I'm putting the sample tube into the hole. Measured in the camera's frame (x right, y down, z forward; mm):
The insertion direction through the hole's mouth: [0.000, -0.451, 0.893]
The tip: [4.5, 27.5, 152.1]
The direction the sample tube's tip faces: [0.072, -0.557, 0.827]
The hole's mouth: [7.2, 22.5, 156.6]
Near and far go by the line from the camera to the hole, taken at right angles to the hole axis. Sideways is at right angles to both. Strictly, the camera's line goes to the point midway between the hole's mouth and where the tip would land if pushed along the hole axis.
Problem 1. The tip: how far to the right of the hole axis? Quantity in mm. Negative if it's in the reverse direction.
-2.9

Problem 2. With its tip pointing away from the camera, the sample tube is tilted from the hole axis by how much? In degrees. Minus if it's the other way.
-7

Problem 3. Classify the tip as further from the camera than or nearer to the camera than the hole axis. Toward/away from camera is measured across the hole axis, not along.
Further

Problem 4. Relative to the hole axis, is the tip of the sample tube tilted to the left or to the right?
Right
